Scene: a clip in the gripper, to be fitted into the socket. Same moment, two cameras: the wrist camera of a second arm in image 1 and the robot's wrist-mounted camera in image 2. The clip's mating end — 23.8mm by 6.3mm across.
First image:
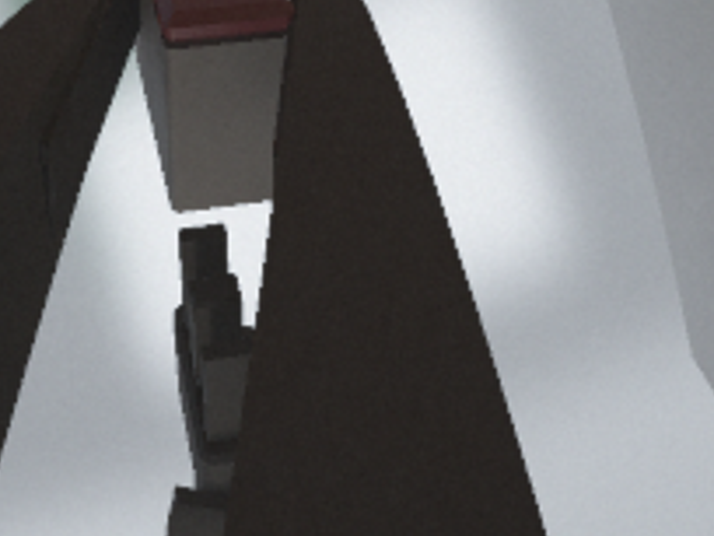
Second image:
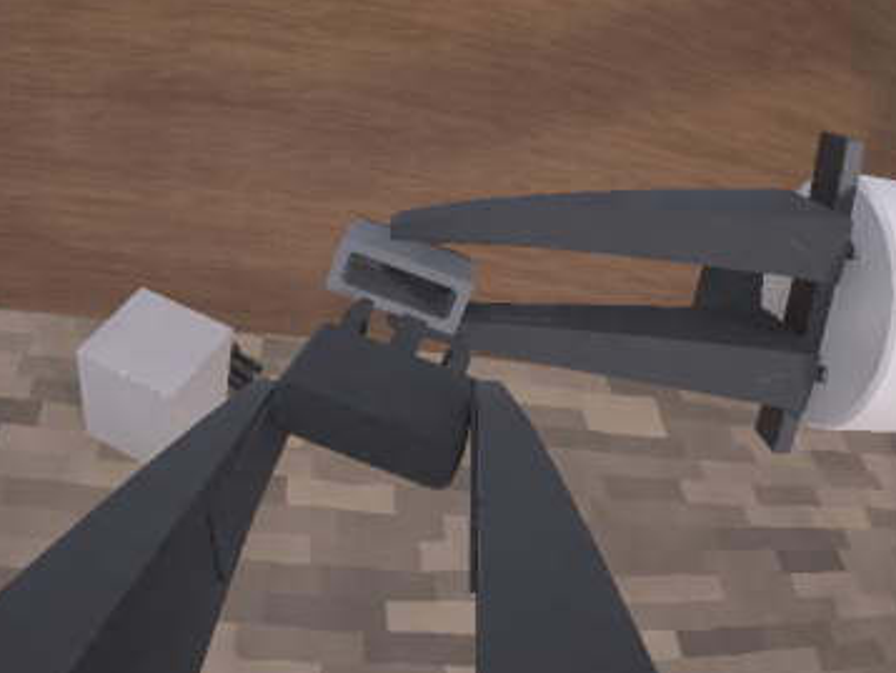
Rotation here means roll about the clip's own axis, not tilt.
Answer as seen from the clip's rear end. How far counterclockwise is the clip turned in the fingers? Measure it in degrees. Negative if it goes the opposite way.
-20
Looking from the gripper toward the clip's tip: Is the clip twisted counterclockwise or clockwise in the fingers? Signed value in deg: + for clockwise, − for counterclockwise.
20
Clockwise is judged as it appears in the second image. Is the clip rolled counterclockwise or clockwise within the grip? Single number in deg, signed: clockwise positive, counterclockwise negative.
20
